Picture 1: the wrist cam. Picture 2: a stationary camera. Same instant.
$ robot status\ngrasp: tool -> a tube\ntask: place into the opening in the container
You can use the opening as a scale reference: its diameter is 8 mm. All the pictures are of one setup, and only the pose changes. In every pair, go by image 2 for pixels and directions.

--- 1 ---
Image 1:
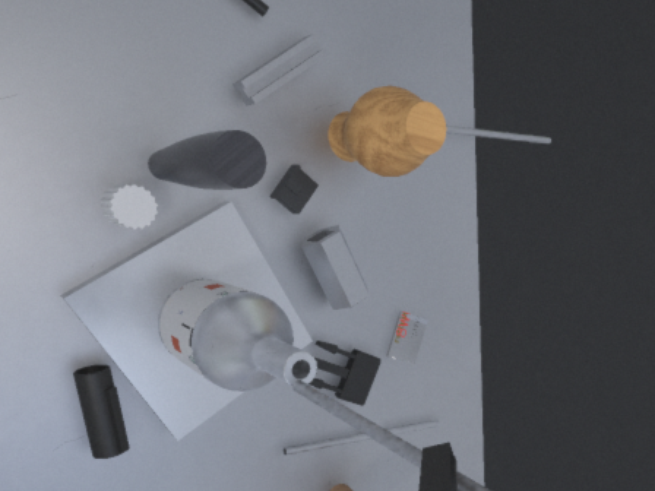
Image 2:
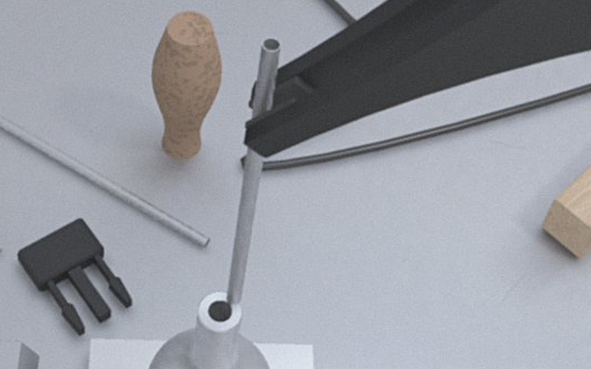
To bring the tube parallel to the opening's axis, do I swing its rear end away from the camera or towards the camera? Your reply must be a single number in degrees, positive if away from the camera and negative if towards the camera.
-3
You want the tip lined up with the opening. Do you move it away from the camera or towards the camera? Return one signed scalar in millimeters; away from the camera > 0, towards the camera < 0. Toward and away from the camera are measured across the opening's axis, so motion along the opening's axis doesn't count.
-5.3
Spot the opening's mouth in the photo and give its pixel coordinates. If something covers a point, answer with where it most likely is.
x=220, y=311
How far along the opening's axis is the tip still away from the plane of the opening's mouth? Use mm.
0.3 mm

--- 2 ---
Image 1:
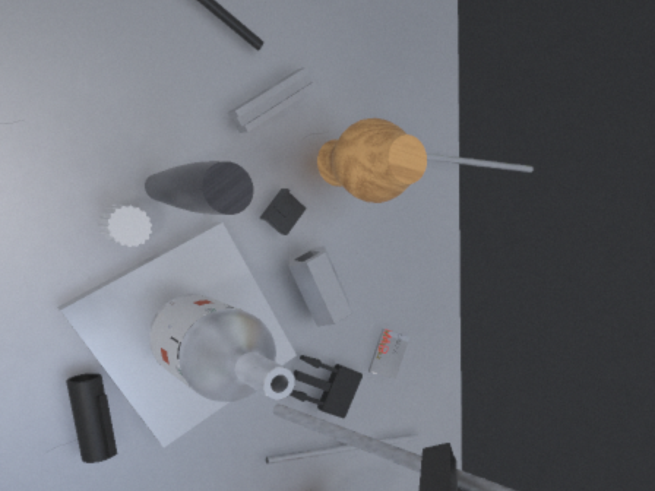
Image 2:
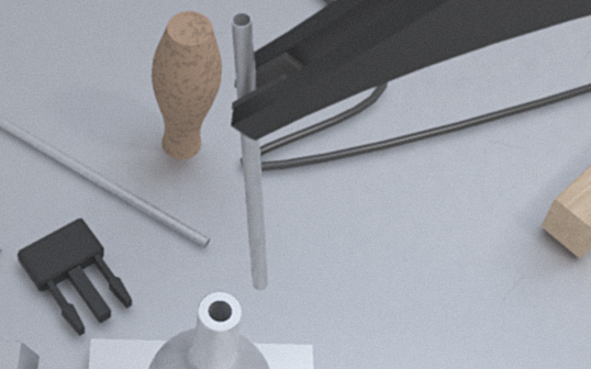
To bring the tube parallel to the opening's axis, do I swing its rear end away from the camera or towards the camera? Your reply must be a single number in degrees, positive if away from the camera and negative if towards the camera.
0
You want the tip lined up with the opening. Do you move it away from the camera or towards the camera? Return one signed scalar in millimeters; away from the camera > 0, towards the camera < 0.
0.1
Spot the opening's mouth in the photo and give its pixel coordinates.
x=220, y=311
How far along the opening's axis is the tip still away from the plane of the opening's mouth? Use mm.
21.7 mm
